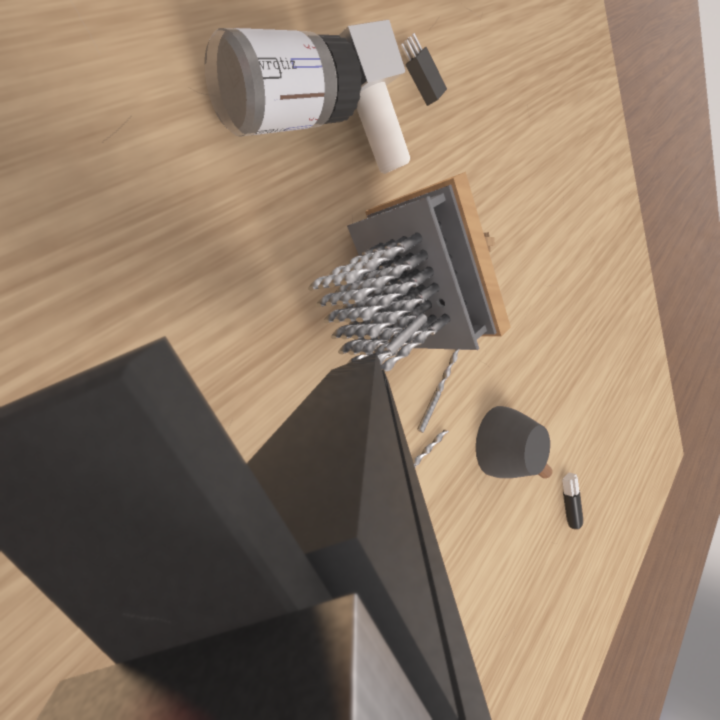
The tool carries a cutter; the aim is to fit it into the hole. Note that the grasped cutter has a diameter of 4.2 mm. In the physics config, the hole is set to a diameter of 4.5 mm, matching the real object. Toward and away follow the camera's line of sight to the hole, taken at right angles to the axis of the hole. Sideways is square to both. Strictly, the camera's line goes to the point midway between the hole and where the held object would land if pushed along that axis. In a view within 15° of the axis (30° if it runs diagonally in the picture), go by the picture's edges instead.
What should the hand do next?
Swing the cutter's back end 5° toward the top of the picture, pivoting on its leading end. Then push it straight in.

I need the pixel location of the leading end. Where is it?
(423, 317)

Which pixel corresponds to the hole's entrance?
(440, 302)

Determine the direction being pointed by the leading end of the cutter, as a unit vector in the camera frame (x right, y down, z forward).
[0.62, -0.57, 0.53]

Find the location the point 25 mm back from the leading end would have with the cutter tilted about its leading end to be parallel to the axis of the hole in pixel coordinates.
(384, 347)

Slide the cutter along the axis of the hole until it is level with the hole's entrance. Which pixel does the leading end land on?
(441, 303)
